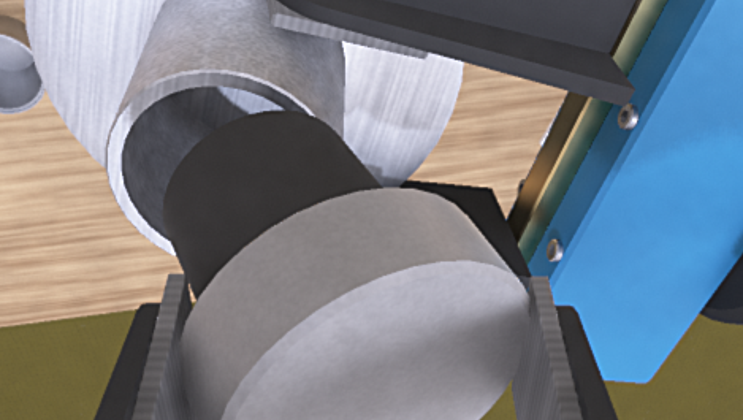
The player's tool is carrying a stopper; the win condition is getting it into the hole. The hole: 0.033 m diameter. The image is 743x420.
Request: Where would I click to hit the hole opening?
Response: (225, 180)
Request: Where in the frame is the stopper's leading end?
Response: (260, 196)
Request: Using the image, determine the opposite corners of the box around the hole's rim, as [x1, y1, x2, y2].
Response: [121, 86, 325, 260]
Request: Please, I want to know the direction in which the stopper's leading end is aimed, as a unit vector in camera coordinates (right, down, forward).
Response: [-0.47, -0.71, 0.53]
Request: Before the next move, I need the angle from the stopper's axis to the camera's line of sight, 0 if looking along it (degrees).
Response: 44
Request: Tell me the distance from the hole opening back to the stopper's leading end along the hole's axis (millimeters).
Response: 9.9
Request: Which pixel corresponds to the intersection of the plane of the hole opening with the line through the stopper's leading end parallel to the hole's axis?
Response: (265, 162)
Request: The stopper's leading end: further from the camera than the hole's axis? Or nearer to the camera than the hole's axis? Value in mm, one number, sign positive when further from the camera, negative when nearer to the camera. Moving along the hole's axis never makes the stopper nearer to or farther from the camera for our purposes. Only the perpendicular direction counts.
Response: -5.0
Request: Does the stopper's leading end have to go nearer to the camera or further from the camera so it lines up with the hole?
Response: Further
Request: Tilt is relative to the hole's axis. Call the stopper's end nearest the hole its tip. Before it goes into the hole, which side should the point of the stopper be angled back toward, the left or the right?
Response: It should be angled back toward the right.
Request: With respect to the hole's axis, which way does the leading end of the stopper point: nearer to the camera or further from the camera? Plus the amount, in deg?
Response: 1 degree nearer
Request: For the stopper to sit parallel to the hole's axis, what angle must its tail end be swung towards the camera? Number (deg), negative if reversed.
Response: 1
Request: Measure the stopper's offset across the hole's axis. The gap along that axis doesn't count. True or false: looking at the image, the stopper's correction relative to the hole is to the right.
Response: False
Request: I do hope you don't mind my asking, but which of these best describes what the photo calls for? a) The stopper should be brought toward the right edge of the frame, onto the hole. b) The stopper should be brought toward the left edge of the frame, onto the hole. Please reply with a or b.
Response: b
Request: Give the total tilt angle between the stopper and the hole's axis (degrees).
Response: 27
